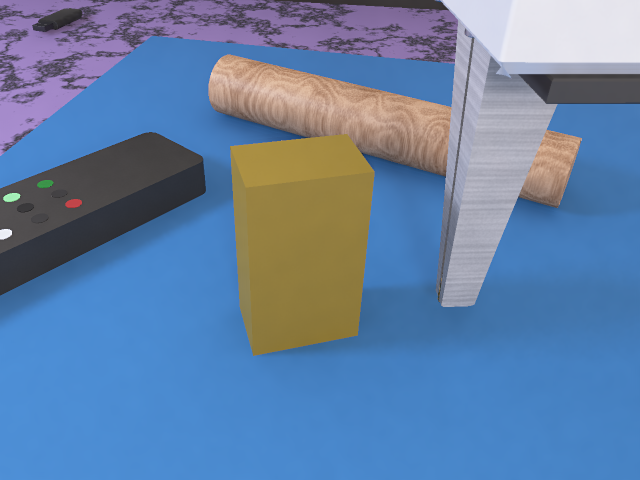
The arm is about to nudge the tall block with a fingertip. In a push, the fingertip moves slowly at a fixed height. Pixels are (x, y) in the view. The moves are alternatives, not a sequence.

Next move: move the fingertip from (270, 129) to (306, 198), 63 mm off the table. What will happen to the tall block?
It starts to tip over.

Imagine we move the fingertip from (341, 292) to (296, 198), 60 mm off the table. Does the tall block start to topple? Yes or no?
Yes
